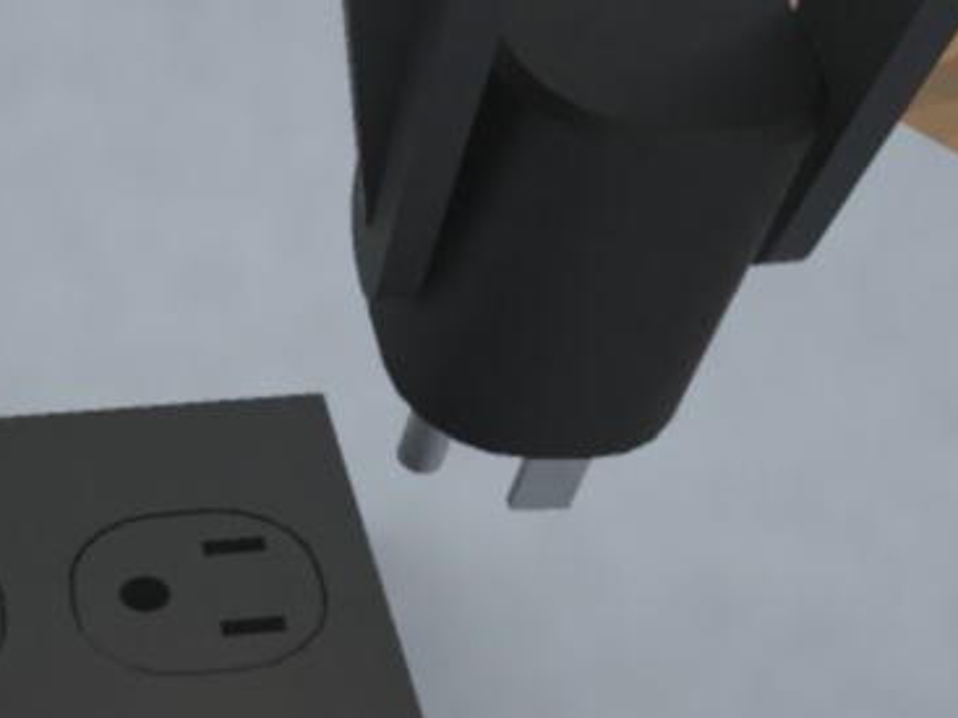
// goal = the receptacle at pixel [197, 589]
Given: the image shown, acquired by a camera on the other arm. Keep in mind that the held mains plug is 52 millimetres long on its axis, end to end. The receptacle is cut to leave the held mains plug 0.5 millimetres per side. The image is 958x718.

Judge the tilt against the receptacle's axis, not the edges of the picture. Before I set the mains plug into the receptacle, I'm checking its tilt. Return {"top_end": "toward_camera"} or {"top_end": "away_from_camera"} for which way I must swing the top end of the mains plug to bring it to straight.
{"top_end": "away_from_camera"}
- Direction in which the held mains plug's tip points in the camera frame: [-0.15, 0.55, 0.82]
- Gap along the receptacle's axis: 20.5 mm
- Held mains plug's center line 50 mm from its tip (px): (642, 32)

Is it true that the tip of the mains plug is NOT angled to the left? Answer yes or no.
no

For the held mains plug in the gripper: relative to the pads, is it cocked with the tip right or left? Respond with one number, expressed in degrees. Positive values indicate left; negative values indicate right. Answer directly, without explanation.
8
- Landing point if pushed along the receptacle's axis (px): (447, 604)
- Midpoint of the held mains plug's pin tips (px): (473, 459)
